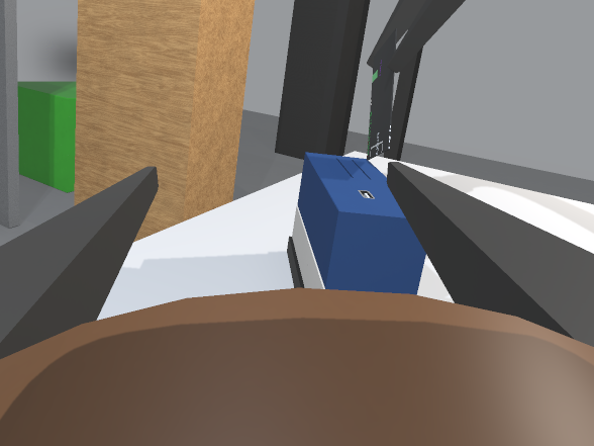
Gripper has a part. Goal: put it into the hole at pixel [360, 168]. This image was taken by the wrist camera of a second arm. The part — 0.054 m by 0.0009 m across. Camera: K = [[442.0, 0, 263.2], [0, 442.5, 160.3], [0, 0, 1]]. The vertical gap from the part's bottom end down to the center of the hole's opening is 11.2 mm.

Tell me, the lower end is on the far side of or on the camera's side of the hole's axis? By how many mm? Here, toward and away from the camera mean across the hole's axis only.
Can't tell exactly from this view: probably between 1 mm to the camera's side and 13 mm to the far side. I'd look again from closer, or from another side.
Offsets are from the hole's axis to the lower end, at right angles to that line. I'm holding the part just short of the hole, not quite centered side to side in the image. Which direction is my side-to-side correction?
Leftward.
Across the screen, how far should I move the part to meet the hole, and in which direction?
10 mm to the left
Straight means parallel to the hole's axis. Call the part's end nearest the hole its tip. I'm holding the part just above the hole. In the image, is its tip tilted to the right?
Yes
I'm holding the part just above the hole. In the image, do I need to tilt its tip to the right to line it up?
No
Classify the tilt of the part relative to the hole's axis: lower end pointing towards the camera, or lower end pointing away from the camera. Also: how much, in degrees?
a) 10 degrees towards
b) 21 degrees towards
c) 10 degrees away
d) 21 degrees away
b
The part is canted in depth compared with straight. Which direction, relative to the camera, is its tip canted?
Toward the camera
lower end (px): (377, 155)
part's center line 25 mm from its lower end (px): (379, 122)
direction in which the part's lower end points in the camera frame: [-0.10, 0.99, -0.13]
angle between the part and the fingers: 34 degrees
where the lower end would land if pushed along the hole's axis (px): (374, 170)
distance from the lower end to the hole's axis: 10 mm
